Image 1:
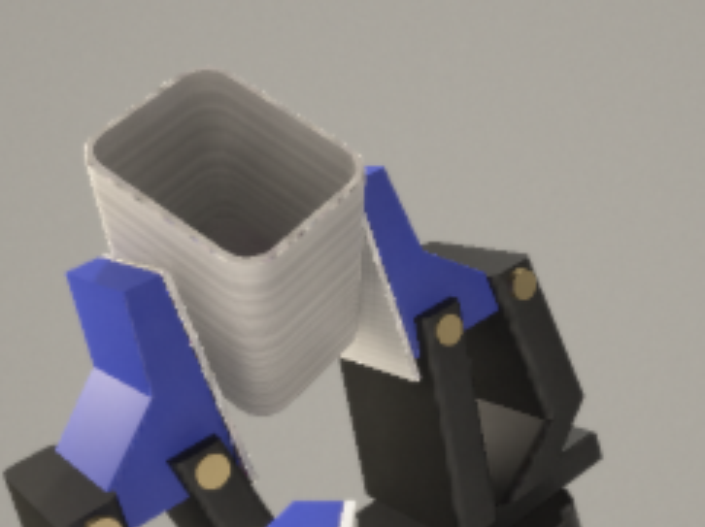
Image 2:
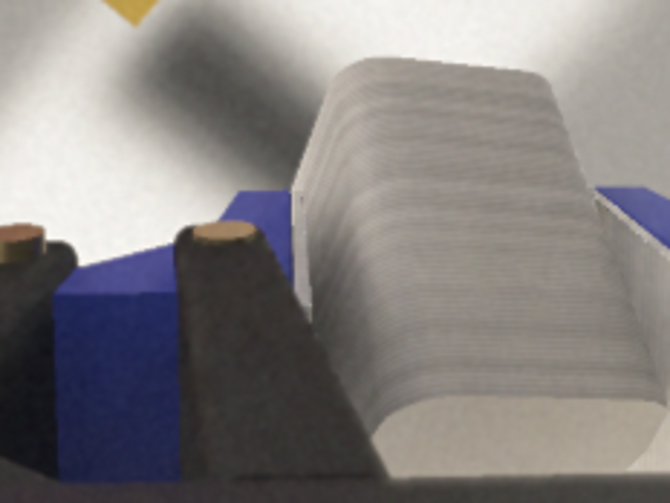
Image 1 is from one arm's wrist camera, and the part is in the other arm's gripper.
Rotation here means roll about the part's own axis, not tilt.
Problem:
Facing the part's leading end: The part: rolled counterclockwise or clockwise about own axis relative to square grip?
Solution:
Counterclockwise
